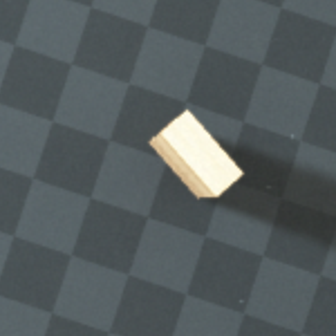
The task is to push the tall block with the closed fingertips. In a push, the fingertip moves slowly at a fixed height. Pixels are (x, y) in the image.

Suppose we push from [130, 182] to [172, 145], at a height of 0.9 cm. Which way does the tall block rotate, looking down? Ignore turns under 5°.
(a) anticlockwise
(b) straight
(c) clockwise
c
